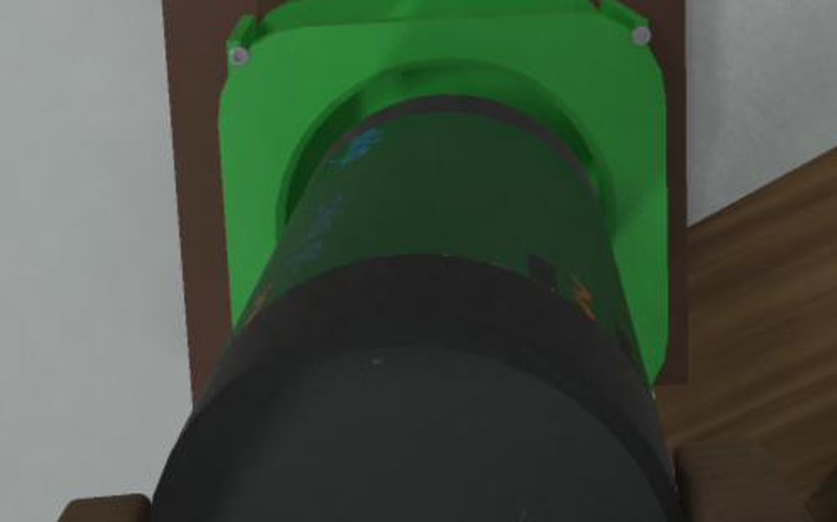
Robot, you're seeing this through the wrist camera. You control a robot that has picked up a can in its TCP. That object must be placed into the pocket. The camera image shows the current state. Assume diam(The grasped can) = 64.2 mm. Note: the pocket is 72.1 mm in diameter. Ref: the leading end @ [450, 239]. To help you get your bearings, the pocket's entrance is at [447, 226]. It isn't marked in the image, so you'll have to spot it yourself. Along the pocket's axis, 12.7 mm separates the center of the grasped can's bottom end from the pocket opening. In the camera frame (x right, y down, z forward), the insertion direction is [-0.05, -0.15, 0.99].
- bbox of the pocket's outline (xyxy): [284, 67, 606, 378]
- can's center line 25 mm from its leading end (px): [445, 287]
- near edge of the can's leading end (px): [419, 104]
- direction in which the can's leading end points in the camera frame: [0.07, -0.16, 0.98]
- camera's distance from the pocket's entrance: 25.8 cm
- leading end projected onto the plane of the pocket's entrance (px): [446, 219]
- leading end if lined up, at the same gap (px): [451, 246]

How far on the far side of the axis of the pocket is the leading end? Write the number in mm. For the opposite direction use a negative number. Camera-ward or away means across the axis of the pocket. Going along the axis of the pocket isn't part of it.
-1.4

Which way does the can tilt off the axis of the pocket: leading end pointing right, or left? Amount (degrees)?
7° right

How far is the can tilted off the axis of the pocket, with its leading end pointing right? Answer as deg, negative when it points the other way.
7
